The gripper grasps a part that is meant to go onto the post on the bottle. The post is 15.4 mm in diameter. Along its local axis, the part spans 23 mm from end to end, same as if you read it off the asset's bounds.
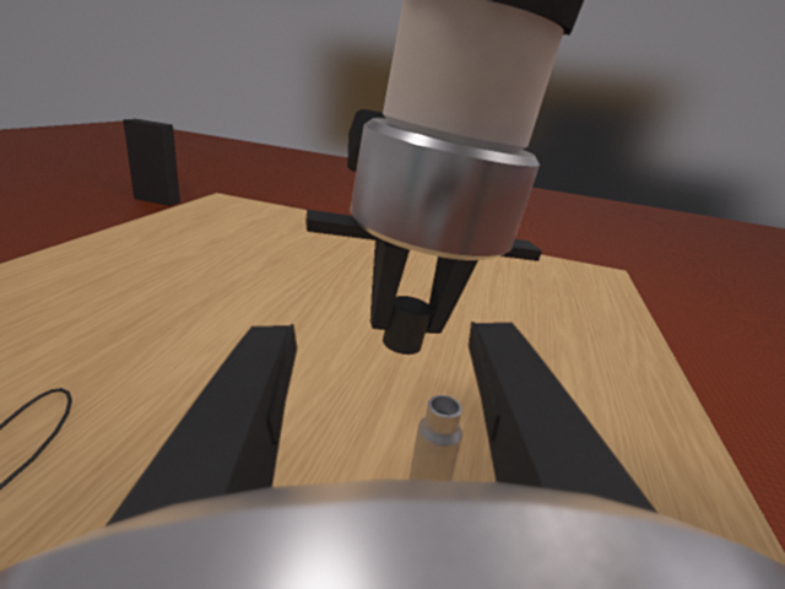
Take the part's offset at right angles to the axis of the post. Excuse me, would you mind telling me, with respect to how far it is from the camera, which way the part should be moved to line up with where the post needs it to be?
Nearer the camera

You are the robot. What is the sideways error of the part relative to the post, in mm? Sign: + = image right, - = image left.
-25.4 mm

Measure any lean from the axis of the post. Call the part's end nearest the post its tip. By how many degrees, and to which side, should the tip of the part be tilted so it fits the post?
5° to the right
